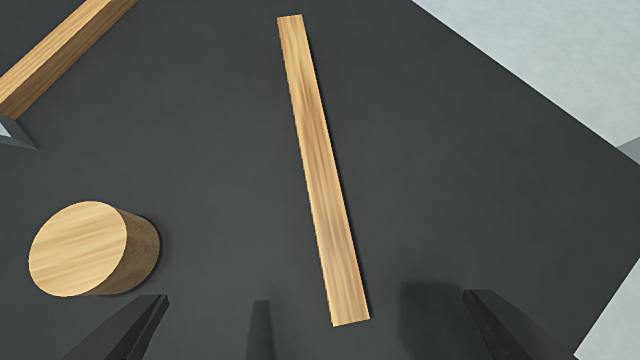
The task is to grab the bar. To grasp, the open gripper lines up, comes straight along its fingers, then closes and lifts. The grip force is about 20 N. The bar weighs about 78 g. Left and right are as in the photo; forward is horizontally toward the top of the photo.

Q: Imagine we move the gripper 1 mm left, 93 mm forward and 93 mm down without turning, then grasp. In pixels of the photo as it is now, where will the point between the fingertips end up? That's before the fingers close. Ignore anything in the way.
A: [315, 161]

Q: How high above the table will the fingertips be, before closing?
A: 8 mm

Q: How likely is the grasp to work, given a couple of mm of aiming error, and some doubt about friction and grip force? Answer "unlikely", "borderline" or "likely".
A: likely
